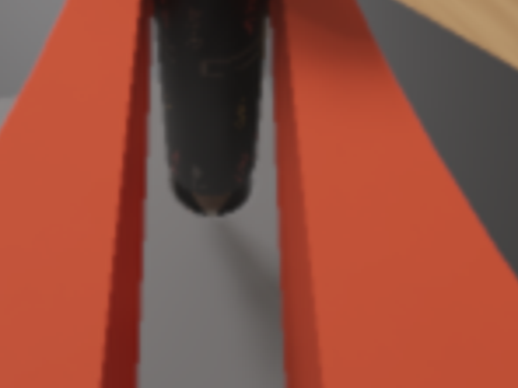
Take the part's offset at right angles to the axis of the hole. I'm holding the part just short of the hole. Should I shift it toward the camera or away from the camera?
I should shift it away from the camera.

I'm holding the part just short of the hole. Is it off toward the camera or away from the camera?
It's off toward the camera.

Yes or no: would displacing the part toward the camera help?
No

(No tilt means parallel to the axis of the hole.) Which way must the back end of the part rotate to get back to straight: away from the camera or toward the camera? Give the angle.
Away from the camera, 11°

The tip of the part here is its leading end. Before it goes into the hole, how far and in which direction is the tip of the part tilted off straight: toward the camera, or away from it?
11° away from the camera
